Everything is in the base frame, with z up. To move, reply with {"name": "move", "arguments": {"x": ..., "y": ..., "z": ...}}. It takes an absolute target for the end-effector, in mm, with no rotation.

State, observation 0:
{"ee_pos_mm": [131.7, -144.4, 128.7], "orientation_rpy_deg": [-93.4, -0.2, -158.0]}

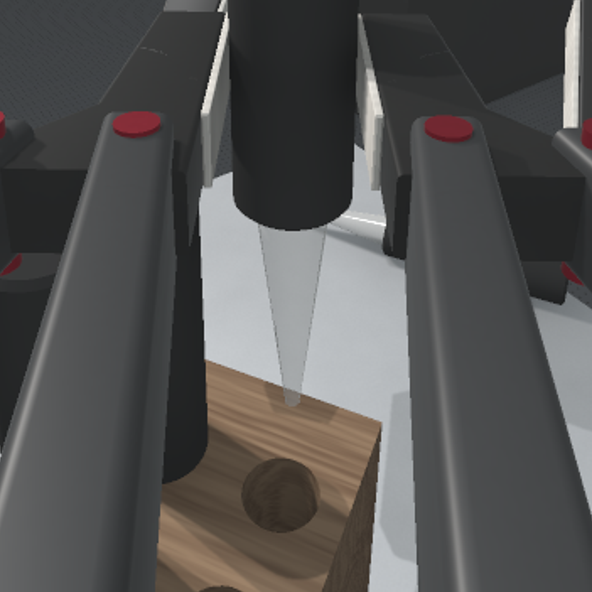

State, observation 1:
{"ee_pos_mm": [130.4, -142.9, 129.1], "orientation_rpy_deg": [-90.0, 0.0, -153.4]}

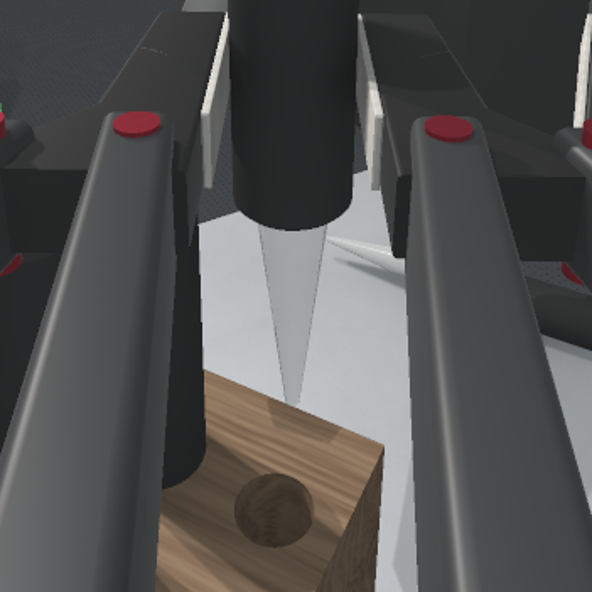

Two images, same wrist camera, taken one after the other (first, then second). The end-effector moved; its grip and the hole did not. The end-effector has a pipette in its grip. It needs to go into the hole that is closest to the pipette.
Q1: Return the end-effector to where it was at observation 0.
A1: {"name": "move", "arguments": {"x": 131.7, "y": -144.4, "z": 128.7}}

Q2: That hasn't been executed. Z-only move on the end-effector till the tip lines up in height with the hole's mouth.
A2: {"name": "move", "arguments": {"x": 130.4, "y": -142.9, "z": 106.0}}

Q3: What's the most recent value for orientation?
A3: [-90.0, 0.0, -153.4]
